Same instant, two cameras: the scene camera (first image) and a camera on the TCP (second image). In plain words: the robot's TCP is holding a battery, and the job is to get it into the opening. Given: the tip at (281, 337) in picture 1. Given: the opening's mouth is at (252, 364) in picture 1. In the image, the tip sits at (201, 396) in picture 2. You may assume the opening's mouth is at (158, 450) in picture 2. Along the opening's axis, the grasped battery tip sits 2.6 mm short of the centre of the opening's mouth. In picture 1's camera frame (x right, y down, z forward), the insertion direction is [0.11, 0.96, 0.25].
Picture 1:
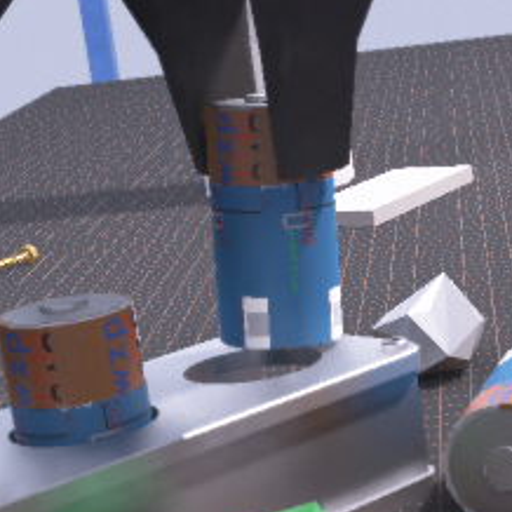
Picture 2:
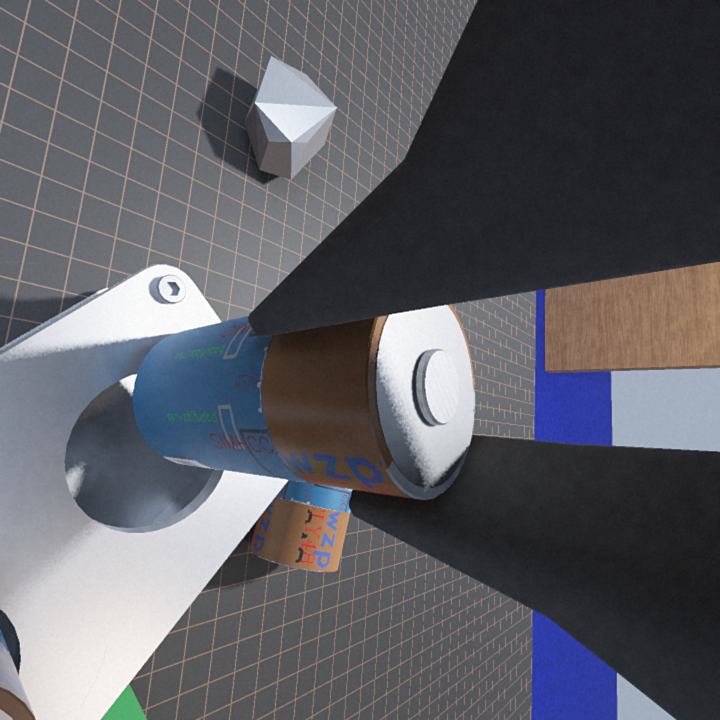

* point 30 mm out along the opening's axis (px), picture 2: (249, 471)

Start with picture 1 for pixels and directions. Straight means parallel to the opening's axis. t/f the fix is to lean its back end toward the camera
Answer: true

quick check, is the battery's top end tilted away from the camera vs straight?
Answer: yes
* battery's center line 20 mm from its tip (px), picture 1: (275, 244)
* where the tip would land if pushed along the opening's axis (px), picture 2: (195, 396)
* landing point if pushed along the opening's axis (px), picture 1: (282, 349)

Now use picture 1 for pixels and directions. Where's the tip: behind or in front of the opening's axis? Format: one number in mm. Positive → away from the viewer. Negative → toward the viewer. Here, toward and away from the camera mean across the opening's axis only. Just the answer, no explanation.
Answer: 9.8

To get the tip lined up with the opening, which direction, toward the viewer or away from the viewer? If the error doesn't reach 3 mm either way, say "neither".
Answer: toward
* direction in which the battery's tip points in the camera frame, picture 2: [-0.79, 0.07, 0.61]
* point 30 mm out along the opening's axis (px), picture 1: (231, 223)
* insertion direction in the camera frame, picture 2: [-0.73, 0.05, 0.68]
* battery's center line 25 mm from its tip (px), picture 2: (290, 392)
